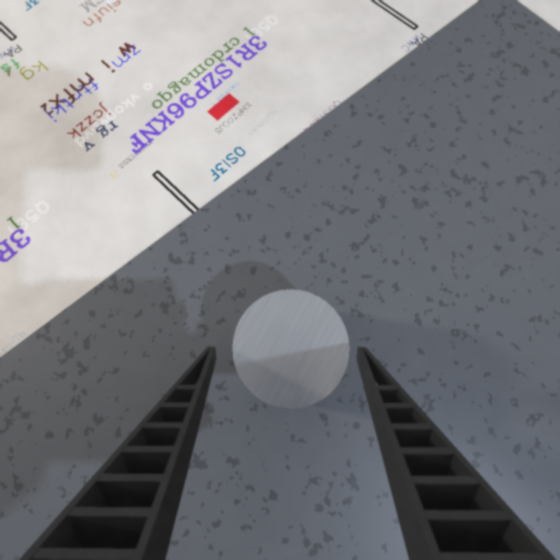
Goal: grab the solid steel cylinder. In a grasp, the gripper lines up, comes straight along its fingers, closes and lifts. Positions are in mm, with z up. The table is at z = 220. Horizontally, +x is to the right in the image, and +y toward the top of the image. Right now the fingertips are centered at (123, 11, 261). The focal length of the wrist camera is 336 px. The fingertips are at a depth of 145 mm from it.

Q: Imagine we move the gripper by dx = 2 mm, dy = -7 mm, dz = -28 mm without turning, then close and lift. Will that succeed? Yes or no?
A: Yes
